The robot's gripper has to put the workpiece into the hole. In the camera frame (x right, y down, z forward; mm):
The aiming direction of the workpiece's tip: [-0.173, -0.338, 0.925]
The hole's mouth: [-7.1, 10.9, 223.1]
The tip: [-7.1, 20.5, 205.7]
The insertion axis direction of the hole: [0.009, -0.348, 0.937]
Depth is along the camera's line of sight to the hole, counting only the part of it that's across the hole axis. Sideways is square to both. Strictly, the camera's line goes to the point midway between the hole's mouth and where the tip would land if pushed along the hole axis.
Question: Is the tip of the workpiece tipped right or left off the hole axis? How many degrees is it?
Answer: Left, 10.4°
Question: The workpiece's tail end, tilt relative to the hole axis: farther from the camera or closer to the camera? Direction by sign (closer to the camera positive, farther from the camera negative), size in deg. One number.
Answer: +1.3
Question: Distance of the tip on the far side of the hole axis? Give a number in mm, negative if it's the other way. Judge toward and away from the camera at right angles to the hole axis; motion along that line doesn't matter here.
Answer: +2.9
